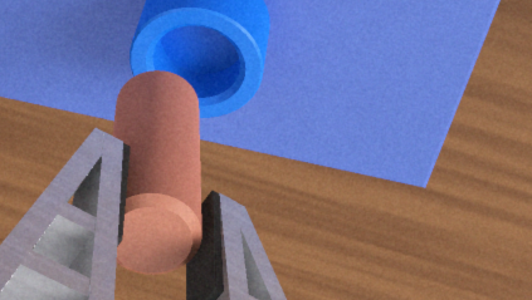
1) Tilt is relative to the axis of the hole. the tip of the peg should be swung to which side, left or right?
right

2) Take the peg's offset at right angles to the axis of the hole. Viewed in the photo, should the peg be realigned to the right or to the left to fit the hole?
Right

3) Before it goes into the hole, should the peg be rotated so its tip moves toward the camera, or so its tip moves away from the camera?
It should be rotated so its tip moves toward the camera.

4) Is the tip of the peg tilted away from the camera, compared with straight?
Yes
